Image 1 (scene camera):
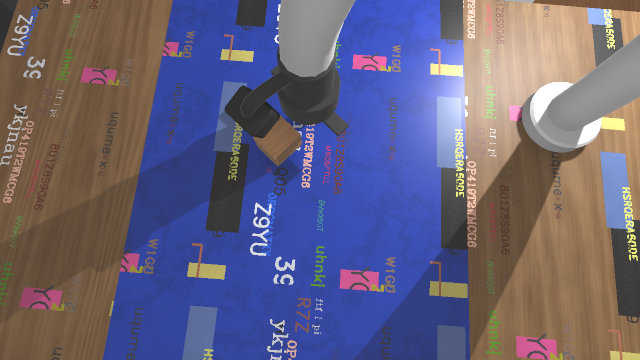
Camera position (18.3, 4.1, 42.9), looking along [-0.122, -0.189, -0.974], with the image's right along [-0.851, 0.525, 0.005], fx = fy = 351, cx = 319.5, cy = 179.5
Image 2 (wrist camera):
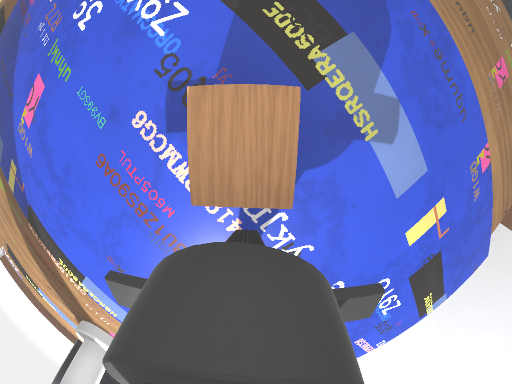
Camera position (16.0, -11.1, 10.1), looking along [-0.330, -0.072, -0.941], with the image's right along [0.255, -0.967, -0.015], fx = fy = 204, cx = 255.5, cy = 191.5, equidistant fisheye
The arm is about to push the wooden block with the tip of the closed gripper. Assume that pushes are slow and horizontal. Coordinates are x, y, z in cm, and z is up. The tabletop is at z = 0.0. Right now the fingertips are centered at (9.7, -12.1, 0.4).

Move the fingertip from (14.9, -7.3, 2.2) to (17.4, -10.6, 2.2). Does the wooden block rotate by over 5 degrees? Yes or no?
Yes
